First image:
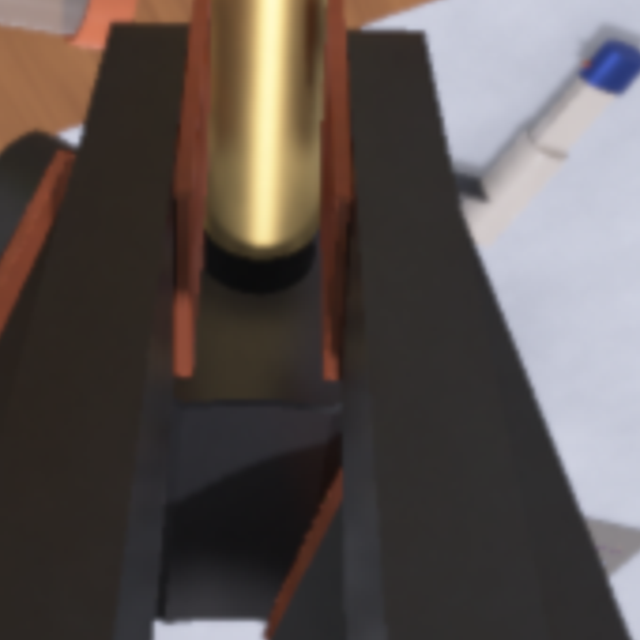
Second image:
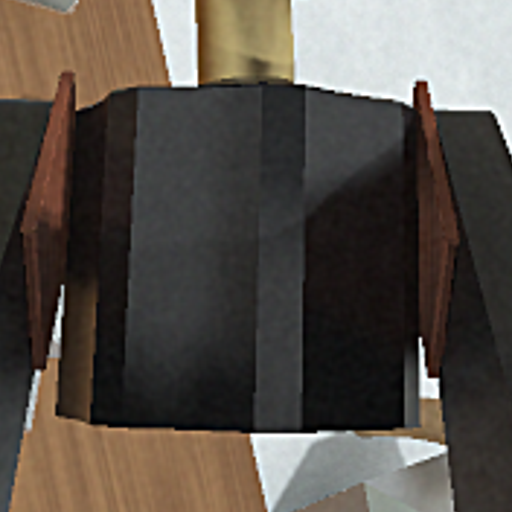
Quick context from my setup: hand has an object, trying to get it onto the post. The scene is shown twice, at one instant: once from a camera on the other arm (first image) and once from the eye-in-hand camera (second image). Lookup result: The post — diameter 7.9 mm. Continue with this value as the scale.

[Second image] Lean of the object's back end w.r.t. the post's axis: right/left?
left
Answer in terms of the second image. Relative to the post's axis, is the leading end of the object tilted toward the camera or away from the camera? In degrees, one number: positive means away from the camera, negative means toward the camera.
-0.3
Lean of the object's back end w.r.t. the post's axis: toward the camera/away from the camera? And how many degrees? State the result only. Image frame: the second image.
away, 0.3°
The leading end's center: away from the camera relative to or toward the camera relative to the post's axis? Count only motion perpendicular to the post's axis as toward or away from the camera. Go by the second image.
toward
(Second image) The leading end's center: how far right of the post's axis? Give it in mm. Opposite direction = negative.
0
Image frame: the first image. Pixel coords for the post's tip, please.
(260, 214)
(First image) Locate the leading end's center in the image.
(255, 246)
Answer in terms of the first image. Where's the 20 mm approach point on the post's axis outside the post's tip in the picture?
(253, 419)
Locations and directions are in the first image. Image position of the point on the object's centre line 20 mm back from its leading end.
(234, 437)
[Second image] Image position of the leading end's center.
(249, 114)
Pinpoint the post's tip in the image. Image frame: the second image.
(246, 86)
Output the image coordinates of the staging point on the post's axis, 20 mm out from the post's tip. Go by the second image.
(258, 346)
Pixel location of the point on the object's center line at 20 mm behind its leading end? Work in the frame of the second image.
(242, 379)
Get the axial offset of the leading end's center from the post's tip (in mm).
2 mm
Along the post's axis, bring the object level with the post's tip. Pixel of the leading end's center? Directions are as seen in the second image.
(247, 84)
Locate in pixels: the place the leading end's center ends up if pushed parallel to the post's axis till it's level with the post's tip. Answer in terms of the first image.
(256, 220)
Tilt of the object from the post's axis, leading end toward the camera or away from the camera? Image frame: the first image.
toward
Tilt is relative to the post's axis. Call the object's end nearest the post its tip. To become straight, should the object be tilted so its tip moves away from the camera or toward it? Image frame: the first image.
It should be tilted so its tip moves away from the camera.
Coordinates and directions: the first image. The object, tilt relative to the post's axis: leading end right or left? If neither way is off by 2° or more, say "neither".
right
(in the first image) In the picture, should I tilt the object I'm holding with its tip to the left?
Yes
